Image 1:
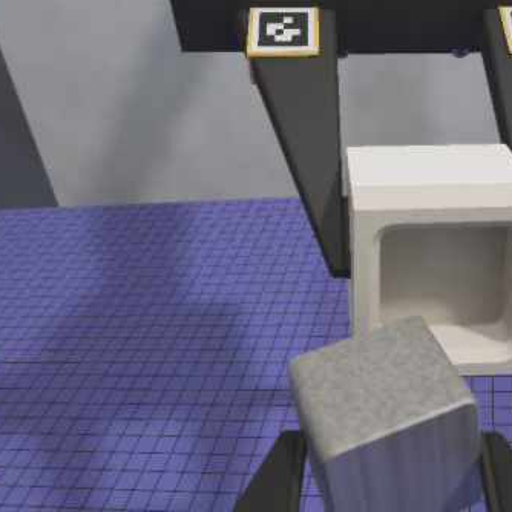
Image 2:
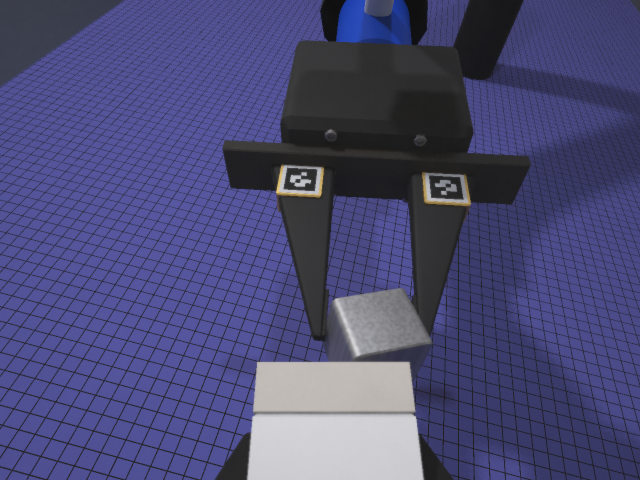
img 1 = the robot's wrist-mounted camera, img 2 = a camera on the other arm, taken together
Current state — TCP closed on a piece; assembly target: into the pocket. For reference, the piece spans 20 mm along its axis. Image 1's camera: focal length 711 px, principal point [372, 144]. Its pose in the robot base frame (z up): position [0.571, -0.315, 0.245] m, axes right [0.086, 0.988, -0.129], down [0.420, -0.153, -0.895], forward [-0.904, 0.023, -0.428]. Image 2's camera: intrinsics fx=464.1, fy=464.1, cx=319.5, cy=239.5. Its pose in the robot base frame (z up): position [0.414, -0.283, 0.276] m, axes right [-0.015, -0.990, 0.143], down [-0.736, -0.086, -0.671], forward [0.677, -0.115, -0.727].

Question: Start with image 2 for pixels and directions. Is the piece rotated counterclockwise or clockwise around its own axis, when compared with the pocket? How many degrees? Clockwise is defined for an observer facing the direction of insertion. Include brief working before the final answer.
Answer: Across its leading end, its midline runs from [348, 380] to [422, 364]
Matched to the pocket, that would run from [347, 383] to [423, 361]
So it's rolled about 9° counterclockwise
Final answer: counterclockwise, 9 degrees
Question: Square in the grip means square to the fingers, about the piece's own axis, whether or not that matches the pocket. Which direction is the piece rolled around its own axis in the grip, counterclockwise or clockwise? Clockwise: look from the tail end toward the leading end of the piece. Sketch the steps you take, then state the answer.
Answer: Across its leading end, its midline runs from [348, 380] to [422, 364]
Square in the fingers, that would run from [347, 383] to [423, 362]
So it's rolled about 7° counterclockwise
Final answer: counterclockwise
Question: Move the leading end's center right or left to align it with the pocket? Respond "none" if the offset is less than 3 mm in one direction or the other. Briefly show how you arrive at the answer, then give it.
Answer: Leading end at [386, 372], pocket at [331, 387]
Gap along the axis ≈ 8.6 mm
Pushed straight in, it lands at [388, 402]
Its miss has a component of 56.2 px right
Scale that way ≈ 3.73 px/mm
Offset = 56.2 / 3.73 = 15.1 mm
Final answer: left
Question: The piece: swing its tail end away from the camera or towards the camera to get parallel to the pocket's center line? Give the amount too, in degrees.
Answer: towards, 6 degrees
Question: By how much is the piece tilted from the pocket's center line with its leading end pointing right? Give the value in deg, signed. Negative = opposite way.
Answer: +17
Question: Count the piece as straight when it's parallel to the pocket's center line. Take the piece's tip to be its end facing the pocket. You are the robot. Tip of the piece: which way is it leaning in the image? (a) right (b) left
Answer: a
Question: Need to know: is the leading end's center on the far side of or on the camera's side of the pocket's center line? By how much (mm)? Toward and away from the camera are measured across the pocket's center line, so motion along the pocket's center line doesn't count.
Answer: far side, 13.5 mm
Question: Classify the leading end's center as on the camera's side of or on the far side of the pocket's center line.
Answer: far side
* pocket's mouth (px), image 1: [449, 295]
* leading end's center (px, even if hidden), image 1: [363, 386]
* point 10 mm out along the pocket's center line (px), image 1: [460, 327]
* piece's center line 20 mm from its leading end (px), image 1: [408, 479]
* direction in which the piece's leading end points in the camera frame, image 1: [-0.35, -0.42, 0.84]
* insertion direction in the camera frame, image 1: [-0.07, -0.32, 0.94]
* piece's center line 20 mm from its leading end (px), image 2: [362, 317]
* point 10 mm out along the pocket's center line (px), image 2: [331, 351]
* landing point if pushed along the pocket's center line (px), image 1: [360, 356]
